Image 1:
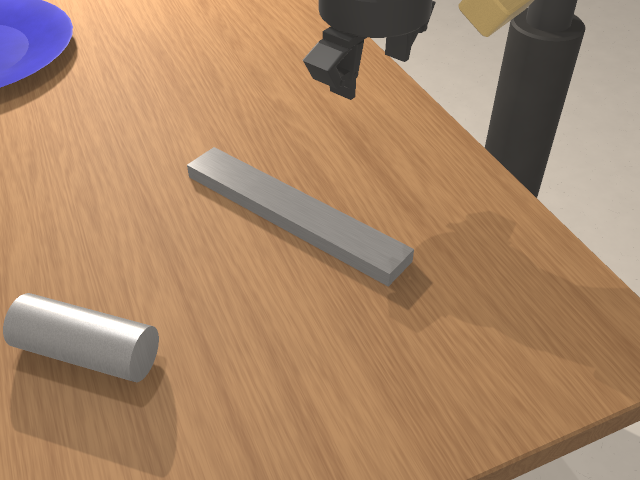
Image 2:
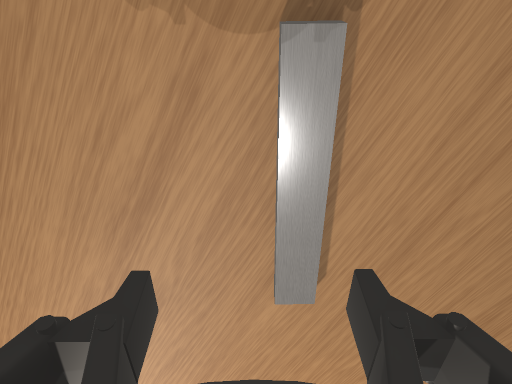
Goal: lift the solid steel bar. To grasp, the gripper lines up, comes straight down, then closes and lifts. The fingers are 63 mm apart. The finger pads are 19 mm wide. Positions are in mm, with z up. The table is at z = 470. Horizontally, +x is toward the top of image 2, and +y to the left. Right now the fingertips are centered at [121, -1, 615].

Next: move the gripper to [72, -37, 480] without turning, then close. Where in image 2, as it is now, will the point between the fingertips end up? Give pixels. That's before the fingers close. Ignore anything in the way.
[301, 193]

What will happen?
It's held firmly, and lifts cleanly.

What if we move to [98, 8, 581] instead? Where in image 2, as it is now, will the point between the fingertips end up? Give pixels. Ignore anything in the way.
[232, 266]

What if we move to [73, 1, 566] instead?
[249, 281]

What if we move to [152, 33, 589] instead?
[153, 168]

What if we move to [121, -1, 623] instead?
[252, 311]
